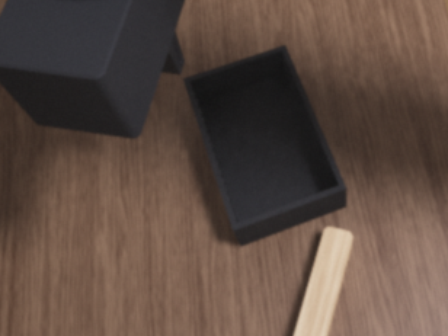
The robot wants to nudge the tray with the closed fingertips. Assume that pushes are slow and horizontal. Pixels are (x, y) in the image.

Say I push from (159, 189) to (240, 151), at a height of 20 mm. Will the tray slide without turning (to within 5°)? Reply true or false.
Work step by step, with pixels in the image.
In the image, it goes mostly right.
The center of mass is at (264, 145). Projected to the push's height, it's at (263, 140).
The push's line passes through the center of mass.
Pushing right, through the center of mass, slides it with almost no turn.
Answer: true
